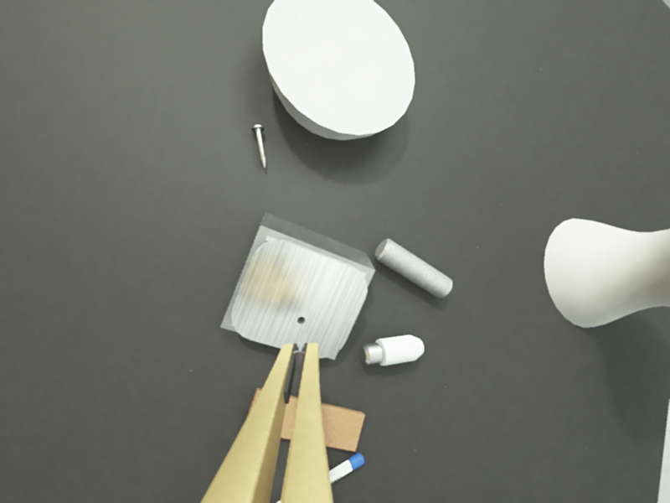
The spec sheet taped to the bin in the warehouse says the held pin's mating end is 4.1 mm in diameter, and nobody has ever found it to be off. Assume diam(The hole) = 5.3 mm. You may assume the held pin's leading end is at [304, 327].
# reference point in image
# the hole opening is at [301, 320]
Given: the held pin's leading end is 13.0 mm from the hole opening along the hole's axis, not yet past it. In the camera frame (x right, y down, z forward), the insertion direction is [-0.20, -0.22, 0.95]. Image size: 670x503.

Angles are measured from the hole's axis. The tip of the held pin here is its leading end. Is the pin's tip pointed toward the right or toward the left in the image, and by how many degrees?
Toward the right, 13°

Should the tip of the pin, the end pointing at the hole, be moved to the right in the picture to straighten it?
No

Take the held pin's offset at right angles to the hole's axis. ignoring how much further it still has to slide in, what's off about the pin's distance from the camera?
it's too close

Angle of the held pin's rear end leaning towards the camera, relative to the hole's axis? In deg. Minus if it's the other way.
-4

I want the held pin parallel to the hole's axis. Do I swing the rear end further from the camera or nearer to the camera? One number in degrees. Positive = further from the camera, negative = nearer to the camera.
-4
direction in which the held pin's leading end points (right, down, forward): [0.00, -0.33, 0.94]
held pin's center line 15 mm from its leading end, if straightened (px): [307, 339]
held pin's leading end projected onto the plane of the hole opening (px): [302, 318]
